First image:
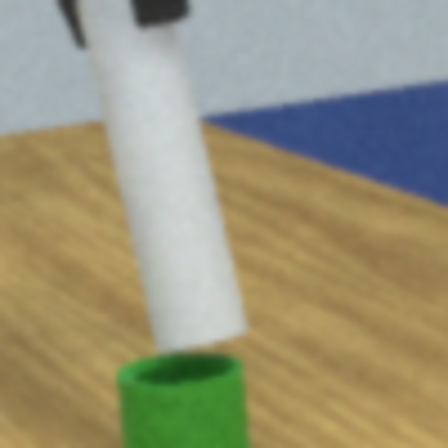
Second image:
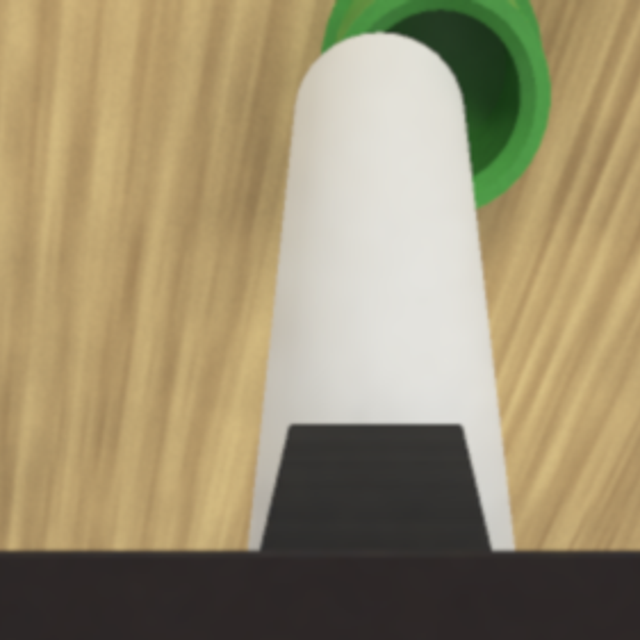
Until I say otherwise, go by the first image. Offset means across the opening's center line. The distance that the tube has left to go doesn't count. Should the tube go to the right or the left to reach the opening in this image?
The left
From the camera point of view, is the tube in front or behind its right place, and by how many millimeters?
Behind, 5 mm
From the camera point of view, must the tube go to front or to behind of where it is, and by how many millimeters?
To front, 5 mm
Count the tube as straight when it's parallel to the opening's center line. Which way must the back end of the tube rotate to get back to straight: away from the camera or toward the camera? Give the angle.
Toward the camera, 11°
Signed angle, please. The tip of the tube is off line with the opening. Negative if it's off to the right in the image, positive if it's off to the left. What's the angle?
-8°
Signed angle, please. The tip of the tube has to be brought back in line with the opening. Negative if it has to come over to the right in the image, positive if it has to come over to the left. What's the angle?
8°
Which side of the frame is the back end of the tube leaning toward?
Left
